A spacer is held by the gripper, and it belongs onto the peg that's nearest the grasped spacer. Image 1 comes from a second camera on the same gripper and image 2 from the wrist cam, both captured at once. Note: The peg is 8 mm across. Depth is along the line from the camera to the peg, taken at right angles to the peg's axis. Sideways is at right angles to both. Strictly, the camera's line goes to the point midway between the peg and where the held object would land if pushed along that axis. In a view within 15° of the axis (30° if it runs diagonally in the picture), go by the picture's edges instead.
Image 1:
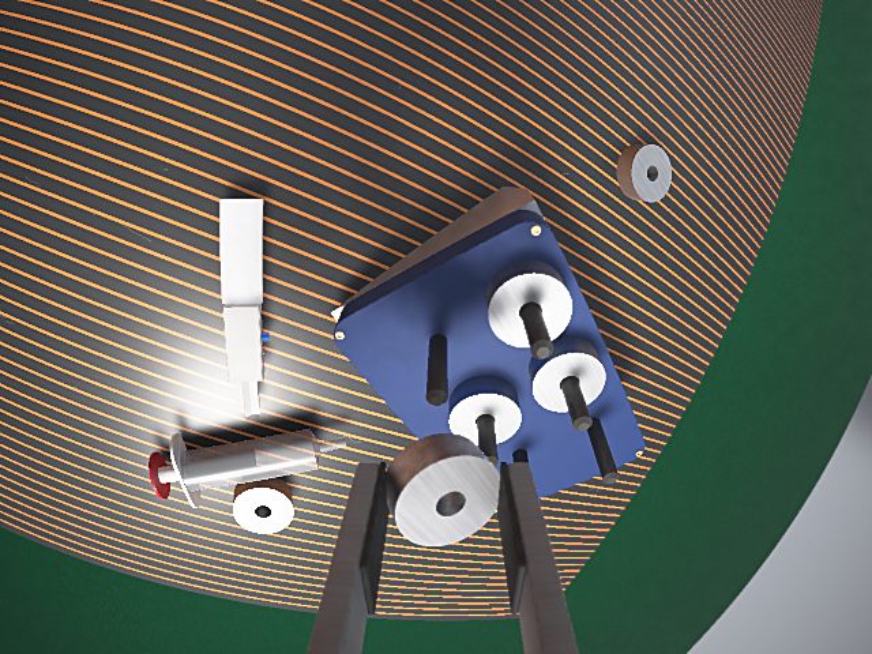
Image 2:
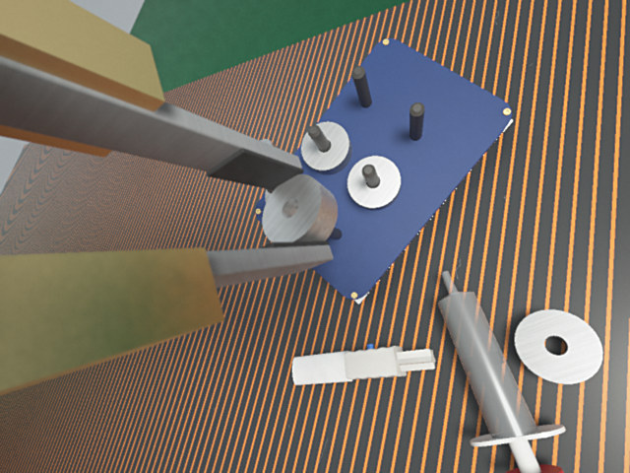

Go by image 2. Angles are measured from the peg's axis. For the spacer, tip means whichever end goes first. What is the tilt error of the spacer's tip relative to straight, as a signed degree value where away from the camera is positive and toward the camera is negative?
-25°
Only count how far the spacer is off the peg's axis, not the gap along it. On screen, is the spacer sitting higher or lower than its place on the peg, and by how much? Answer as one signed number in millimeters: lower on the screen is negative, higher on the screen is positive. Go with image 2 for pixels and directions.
+2 mm
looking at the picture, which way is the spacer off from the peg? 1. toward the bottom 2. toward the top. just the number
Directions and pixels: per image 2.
2
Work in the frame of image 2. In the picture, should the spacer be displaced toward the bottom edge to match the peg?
Yes
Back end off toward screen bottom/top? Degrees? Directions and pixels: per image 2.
Toward screen top, 7°
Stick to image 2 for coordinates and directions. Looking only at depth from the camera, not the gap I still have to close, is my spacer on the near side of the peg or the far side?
It's on the near side.
